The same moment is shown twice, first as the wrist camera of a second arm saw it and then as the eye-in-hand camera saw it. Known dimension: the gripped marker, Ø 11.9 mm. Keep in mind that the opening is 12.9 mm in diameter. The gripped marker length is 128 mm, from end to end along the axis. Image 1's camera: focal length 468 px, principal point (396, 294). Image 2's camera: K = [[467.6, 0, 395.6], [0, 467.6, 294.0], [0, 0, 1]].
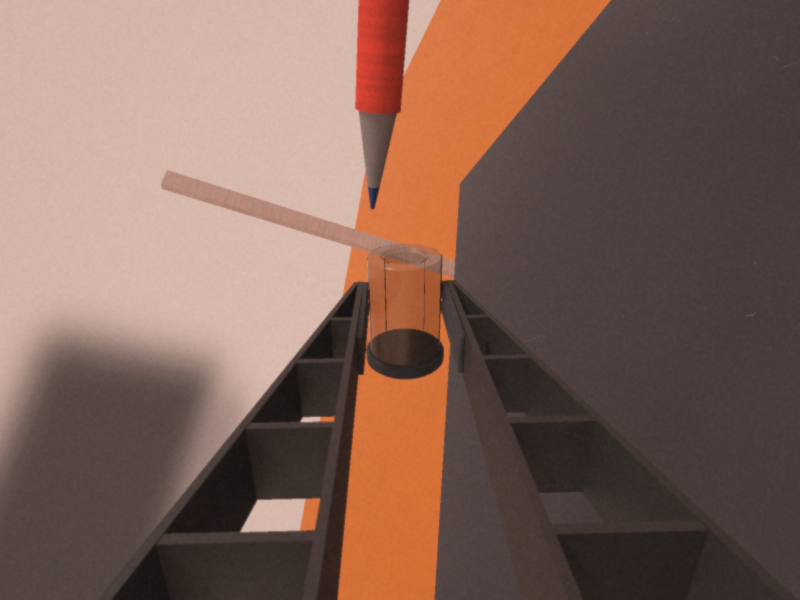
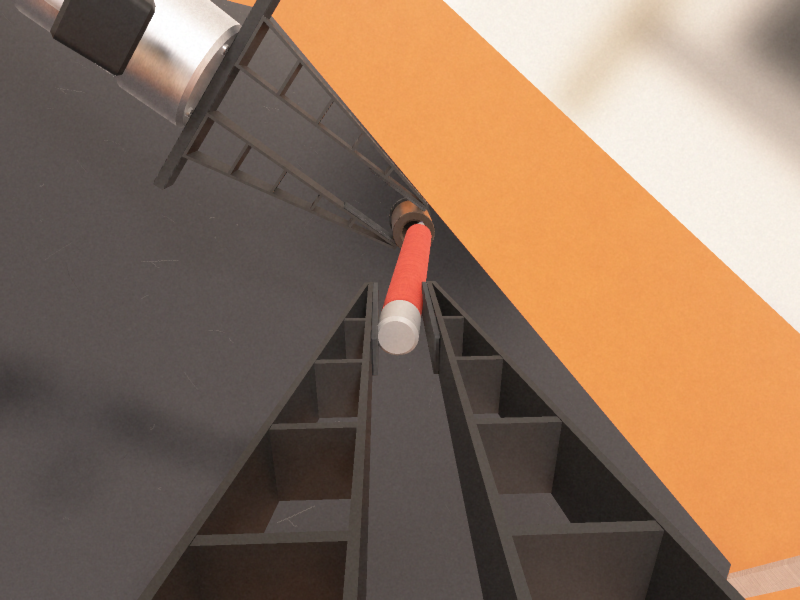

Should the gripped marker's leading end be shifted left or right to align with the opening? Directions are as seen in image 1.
Right

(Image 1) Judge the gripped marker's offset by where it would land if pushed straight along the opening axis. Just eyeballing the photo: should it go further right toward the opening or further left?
It should go further right.

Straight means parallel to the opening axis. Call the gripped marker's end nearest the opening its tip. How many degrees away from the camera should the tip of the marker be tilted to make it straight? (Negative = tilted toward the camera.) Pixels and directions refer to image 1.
-6°

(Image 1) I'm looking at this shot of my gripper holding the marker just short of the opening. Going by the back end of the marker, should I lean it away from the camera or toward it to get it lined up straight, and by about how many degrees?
Away from the camera, 6°

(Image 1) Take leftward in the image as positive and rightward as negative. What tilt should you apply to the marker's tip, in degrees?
-5°

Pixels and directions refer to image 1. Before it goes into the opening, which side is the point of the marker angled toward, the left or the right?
It's angled toward the left.

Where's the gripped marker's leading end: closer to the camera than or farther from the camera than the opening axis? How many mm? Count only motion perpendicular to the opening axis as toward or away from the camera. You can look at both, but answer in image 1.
Closer, 3.5 mm

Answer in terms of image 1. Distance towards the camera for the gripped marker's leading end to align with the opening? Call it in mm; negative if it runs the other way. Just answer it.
-3.5
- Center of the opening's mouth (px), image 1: (404, 255)
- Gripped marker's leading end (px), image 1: (372, 208)
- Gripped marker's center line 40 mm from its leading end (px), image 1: (380, 54)
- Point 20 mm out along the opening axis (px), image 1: (404, 191)
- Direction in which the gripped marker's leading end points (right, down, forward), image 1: [-0.08, 0.86, 0.51]
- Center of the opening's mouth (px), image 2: (413, 232)
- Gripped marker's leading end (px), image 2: (421, 222)
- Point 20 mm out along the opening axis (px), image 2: (416, 242)
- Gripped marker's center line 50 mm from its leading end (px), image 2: (415, 251)
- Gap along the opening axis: 15.8 mm
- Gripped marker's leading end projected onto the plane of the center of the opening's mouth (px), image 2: (419, 215)
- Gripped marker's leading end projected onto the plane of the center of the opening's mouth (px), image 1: (374, 259)

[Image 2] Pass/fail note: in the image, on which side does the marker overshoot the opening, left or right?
Right

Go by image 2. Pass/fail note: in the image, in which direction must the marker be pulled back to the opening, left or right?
Left
